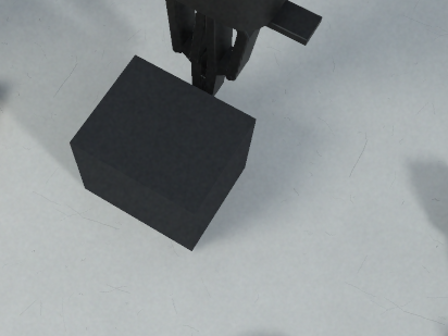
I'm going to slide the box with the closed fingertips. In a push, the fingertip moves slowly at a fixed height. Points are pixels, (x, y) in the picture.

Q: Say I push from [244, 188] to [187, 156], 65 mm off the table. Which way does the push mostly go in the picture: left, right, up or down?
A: left

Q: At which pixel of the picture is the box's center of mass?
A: [164, 156]

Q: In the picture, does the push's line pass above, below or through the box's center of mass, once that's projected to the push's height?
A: Through it

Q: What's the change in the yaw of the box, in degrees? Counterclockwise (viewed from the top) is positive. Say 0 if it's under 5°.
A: 0
